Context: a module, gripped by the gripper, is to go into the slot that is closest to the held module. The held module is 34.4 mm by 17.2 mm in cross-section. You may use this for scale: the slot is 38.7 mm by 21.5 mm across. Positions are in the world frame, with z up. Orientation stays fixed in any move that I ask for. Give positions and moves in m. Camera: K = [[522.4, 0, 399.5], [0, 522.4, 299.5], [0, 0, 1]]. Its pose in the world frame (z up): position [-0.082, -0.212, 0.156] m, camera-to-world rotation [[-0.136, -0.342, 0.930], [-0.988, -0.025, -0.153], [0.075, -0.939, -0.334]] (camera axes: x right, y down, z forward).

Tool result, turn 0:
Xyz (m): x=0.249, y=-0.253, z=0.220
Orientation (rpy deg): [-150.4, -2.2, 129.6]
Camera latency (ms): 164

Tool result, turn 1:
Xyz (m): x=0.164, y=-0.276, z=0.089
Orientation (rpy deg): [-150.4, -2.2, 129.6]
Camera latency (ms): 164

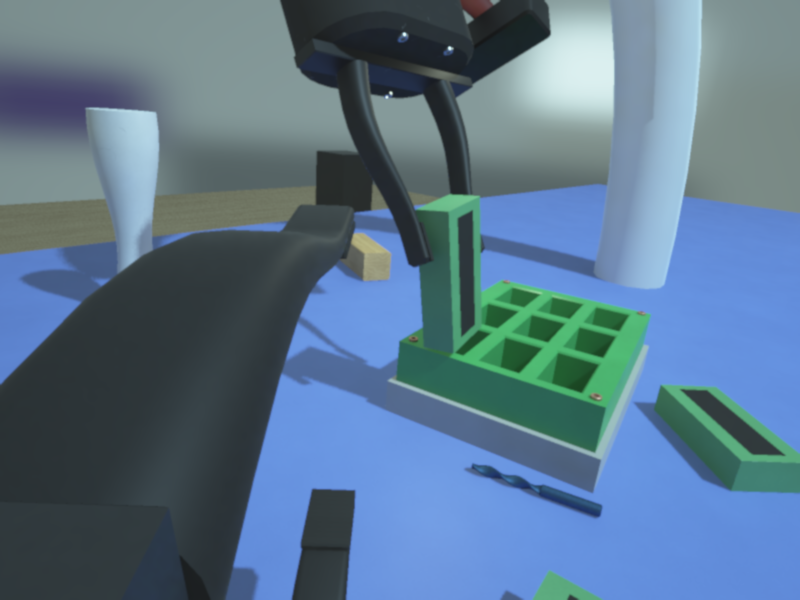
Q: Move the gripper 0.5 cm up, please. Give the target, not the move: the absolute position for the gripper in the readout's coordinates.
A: x=0.164, y=-0.276, z=0.094
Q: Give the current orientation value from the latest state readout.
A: [-150.4, -2.2, 129.6]
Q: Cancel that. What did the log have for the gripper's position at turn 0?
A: x=0.249, y=-0.253, z=0.220
